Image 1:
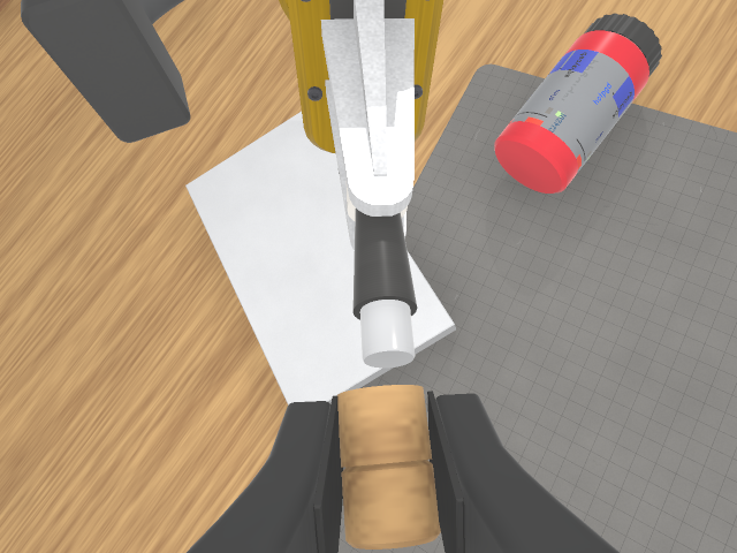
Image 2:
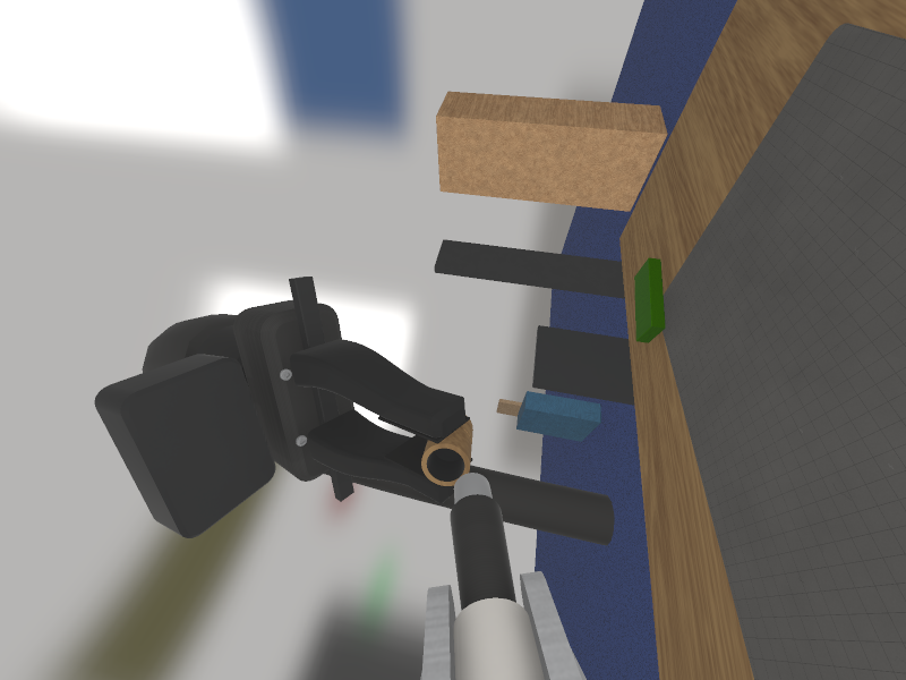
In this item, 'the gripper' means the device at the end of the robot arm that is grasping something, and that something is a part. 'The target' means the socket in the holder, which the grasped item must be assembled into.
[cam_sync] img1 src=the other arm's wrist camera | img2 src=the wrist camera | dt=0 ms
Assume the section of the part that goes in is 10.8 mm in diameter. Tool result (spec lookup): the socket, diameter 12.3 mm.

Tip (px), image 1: (388, 359)
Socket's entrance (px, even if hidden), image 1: (380, 392)
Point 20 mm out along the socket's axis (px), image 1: (370, 288)
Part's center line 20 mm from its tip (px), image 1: (382, 274)
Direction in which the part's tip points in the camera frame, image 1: [0.05, 0.87, -0.49]
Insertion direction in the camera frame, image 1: [0.09, 0.93, -0.36]
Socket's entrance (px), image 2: (445, 465)
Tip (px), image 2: (471, 487)
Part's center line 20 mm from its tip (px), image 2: (480, 544)
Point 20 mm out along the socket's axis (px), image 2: (436, 511)
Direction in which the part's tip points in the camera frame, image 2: [-0.05, -0.27, 0.96]
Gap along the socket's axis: 7.4 mm
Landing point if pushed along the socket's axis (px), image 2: (472, 471)
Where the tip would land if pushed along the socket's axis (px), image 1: (392, 396)
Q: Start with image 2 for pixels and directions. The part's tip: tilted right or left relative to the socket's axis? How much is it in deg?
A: 8 degrees left
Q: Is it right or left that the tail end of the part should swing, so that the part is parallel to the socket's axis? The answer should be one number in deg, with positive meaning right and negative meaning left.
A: -8
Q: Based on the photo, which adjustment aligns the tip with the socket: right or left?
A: Left
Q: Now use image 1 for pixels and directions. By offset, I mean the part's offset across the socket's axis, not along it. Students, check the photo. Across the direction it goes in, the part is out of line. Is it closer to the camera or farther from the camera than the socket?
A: Farther
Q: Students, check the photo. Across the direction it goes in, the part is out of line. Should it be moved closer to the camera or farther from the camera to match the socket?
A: Closer
